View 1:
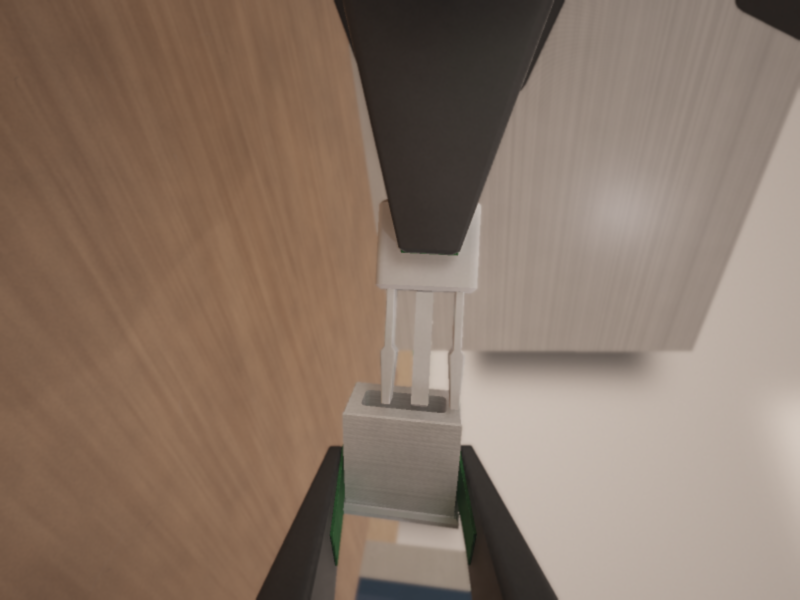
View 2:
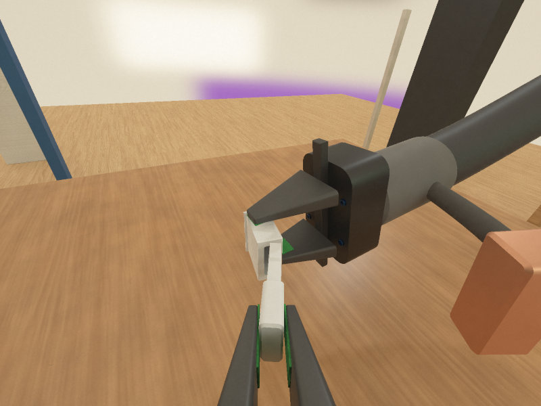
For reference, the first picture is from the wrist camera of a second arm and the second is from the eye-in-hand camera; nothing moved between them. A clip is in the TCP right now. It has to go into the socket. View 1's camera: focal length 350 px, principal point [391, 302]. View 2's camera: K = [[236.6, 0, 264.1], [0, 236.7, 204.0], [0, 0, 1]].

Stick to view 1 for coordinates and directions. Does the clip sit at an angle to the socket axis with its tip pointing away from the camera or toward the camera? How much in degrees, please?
20° toward

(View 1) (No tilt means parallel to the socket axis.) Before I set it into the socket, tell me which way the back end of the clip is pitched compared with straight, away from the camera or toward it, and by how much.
Away from the camera by 20°
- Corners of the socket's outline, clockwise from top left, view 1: [366, 389], [446, 396], [446, 413], [360, 405]
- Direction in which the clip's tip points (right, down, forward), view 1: [-0.05, 1.00, -0.01]
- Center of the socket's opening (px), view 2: [270, 260]

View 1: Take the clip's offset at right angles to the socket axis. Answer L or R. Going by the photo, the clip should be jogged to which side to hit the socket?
L

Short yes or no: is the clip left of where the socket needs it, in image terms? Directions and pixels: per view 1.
No
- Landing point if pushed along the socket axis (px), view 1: [419, 408]

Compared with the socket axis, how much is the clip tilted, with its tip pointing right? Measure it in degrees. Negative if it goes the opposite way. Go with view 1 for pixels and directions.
0
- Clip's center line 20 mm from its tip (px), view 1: [423, 324]

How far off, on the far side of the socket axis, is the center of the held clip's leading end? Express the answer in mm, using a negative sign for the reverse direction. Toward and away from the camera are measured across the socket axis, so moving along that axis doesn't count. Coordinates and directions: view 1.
-2.9

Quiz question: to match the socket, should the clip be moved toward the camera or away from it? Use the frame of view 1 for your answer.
Away from it

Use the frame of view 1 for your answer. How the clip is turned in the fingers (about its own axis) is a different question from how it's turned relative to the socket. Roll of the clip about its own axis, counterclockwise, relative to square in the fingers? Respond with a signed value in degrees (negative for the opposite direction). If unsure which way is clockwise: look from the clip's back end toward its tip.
0
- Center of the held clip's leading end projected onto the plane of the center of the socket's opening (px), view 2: [274, 254]
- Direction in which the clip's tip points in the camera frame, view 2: [0.07, -0.50, 0.86]
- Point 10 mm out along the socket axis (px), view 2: [275, 272]
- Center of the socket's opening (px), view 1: [404, 400]
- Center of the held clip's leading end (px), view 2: [275, 256]
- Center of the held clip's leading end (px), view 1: [419, 403]
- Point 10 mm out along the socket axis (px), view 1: [405, 367]
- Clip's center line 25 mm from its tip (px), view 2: [273, 291]

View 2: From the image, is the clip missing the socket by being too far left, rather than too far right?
No

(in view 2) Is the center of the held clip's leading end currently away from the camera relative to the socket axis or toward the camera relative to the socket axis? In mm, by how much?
3.2 mm toward

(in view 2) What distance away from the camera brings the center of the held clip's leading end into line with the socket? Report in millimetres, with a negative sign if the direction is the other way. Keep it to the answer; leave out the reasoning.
3.2
